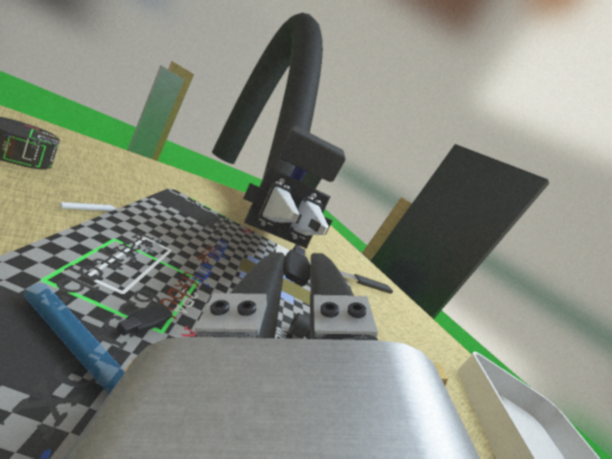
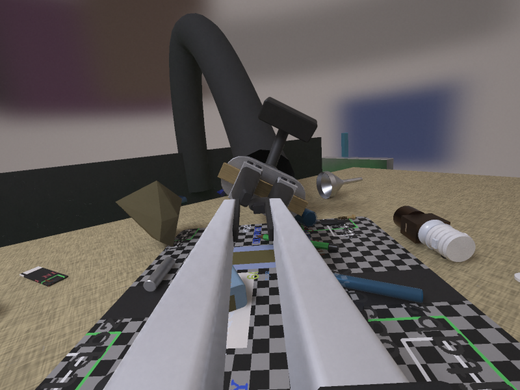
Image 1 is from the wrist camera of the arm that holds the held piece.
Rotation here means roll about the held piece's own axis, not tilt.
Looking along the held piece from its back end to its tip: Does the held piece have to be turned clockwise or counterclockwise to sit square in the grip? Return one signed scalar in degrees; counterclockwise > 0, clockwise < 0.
30
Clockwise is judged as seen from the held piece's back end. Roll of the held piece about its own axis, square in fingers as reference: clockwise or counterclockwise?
clockwise
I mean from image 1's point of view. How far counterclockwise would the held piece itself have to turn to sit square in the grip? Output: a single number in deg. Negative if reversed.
30
